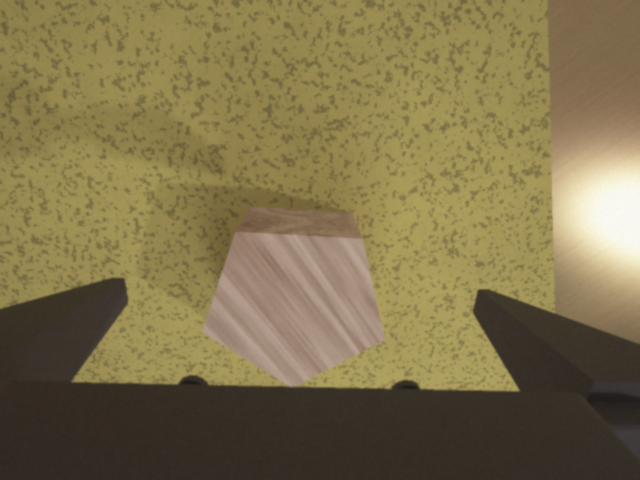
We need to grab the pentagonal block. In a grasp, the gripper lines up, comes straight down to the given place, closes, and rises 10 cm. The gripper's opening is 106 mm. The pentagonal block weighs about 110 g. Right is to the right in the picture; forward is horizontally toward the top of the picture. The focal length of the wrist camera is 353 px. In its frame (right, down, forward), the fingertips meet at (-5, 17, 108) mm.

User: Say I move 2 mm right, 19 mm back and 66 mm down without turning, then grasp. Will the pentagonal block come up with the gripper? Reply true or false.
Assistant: true

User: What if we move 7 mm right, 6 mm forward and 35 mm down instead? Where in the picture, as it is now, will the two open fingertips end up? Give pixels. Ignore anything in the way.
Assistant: (185, 229) and (455, 239)

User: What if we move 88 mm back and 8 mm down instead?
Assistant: (178, 469) and (433, 472)

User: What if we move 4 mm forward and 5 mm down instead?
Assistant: (132, 270) and (470, 281)
